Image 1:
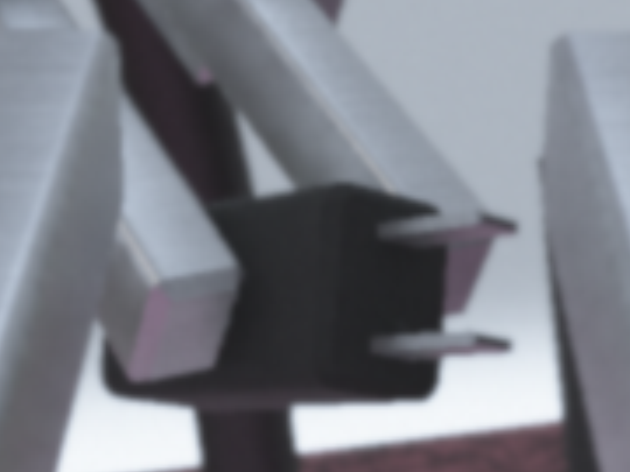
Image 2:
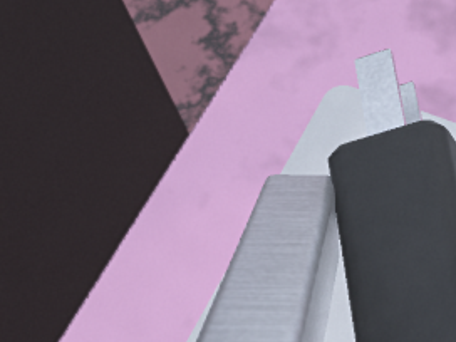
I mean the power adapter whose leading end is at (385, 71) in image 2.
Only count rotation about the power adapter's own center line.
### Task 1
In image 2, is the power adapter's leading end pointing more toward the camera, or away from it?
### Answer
away

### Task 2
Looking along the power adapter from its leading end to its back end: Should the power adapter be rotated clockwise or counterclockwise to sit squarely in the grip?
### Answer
counterclockwise

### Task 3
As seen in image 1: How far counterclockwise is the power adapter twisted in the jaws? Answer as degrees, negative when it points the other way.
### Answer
-18
